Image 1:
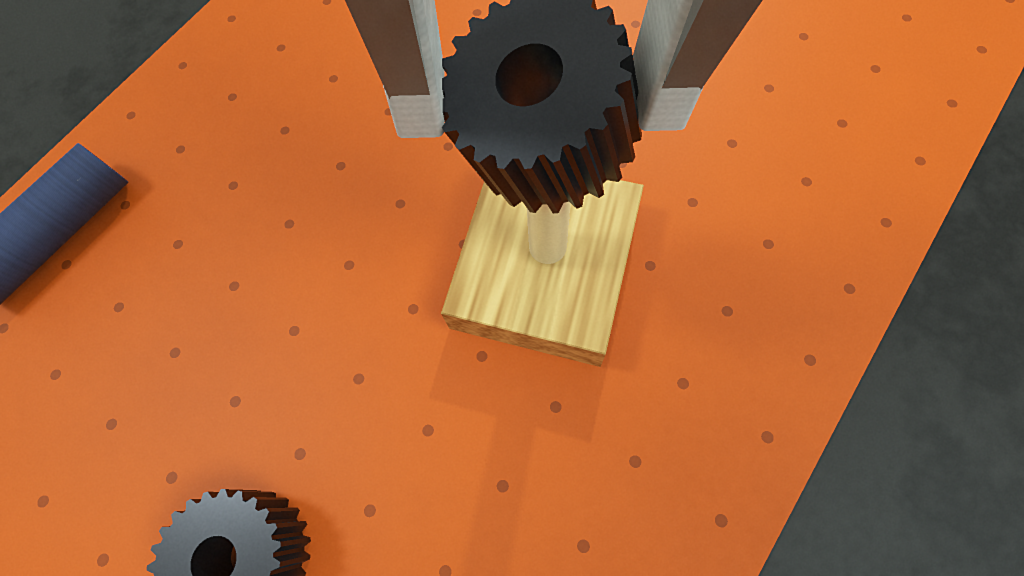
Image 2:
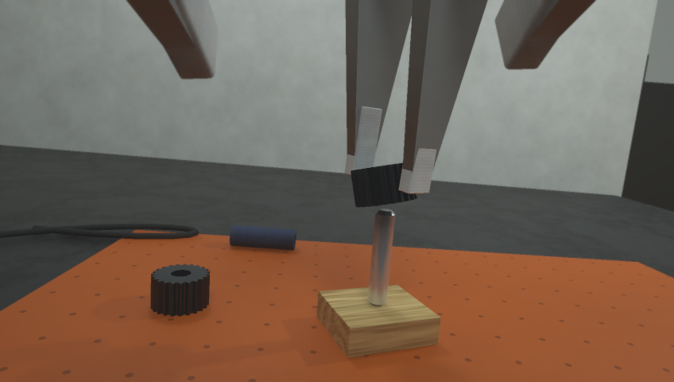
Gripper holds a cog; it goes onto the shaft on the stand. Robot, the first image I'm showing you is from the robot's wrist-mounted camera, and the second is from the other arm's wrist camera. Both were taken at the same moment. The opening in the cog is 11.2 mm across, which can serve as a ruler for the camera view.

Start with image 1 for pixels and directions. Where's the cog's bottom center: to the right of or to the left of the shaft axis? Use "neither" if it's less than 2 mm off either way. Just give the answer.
neither
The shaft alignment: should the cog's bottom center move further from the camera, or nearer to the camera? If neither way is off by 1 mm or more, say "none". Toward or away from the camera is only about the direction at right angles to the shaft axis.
further
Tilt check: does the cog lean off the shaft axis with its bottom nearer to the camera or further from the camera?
further
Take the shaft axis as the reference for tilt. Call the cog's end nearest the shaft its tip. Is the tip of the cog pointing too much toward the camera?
No
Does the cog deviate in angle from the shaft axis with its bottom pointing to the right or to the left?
right
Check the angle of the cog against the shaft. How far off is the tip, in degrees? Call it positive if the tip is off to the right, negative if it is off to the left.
+14°
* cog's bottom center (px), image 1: (555, 133)
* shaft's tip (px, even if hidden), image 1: (549, 140)
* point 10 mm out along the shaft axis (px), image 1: (549, 108)
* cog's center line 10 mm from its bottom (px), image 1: (542, 105)
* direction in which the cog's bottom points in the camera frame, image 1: [0.29, 0.23, 0.93]
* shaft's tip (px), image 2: (385, 209)
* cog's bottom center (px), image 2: (386, 202)
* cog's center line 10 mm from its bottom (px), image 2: (383, 183)
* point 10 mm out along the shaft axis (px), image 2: (387, 191)
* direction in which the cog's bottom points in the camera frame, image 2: [0.15, 0.99, 0.03]
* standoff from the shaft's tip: 4 mm
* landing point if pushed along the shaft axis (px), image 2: (385, 210)
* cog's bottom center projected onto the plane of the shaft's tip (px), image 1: (554, 146)
